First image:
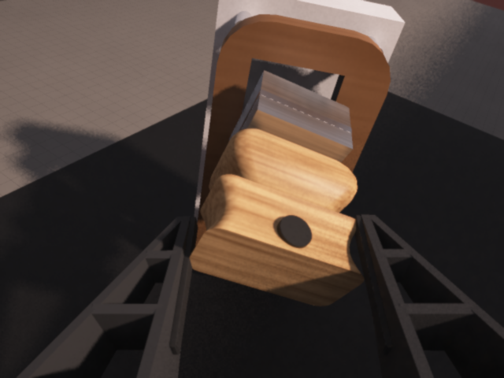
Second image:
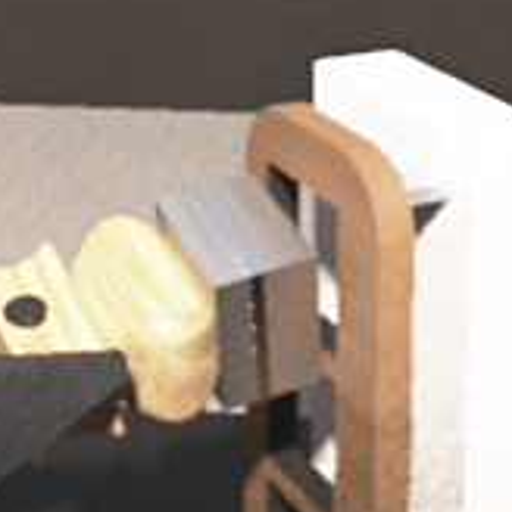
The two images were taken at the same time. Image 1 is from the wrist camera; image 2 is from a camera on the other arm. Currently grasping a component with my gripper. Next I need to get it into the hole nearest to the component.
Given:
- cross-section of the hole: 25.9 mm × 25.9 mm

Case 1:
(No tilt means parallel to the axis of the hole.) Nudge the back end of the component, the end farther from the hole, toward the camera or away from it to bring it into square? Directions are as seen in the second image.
Toward the camera
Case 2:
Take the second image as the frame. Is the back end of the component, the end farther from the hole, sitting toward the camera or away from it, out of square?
Away from it
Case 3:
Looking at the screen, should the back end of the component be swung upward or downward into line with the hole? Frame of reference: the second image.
upward
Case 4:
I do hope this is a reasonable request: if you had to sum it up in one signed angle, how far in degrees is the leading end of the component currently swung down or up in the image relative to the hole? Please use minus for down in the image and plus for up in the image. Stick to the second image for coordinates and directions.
+7.0°
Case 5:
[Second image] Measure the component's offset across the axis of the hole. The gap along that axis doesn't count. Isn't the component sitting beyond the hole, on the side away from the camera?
Yes
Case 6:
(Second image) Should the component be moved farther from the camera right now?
No
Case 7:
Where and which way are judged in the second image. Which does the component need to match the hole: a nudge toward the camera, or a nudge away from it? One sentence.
It needs a nudge toward the camera.
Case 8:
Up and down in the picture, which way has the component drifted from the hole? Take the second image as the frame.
Down
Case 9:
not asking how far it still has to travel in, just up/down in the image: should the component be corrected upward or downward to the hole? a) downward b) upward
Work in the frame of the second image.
b
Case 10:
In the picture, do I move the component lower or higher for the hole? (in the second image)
Move it higher in the picture.
